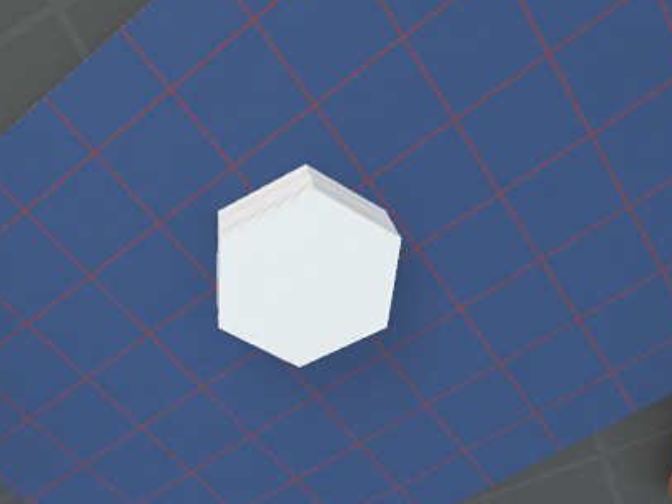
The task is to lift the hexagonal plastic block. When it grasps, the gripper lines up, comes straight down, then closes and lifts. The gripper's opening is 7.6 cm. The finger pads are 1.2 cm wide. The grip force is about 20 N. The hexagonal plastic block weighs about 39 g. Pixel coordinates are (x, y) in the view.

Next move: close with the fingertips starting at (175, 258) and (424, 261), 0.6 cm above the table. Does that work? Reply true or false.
true
